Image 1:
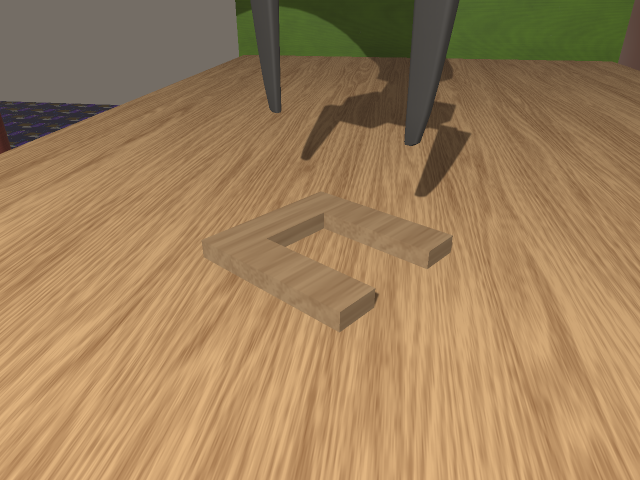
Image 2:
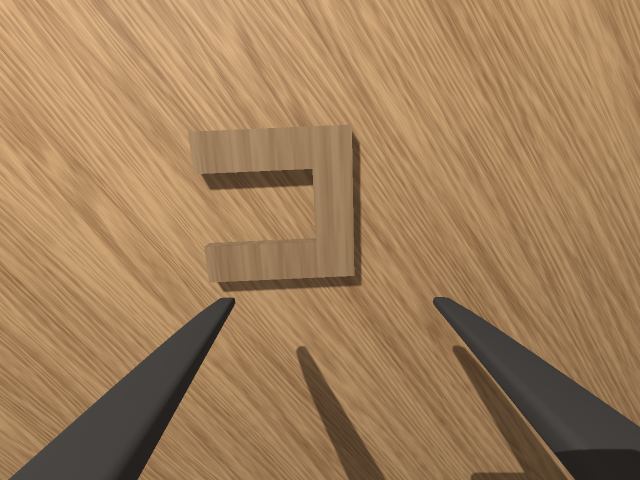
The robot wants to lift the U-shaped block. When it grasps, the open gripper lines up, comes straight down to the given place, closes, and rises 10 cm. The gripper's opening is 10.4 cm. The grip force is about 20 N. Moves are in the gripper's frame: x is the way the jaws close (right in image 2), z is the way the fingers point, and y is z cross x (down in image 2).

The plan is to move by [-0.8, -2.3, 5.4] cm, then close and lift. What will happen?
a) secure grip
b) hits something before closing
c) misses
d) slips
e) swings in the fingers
a

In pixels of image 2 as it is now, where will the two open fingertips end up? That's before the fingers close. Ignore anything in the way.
[241, 235] and [394, 235]

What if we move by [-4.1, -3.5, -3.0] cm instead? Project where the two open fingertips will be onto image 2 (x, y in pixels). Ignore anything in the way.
[106, 253] and [367, 253]

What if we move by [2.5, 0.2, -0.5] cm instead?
[281, 308] and [484, 308]
